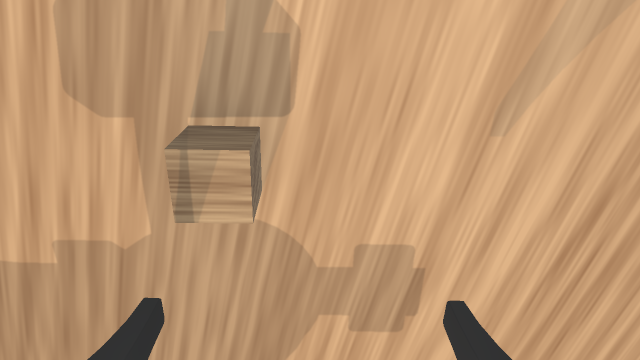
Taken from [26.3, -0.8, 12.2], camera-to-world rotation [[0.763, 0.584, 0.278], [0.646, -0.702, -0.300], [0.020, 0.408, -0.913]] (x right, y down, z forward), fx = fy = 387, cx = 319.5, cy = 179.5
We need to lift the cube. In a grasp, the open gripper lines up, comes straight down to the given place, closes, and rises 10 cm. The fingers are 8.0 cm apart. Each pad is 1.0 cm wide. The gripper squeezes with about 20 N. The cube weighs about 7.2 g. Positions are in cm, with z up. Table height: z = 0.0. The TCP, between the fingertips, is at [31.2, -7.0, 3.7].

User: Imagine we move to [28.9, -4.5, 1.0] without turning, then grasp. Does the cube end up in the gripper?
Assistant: Yes

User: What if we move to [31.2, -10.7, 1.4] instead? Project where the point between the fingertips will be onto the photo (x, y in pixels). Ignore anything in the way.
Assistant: [241, 325]

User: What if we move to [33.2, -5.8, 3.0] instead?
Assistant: [379, 302]
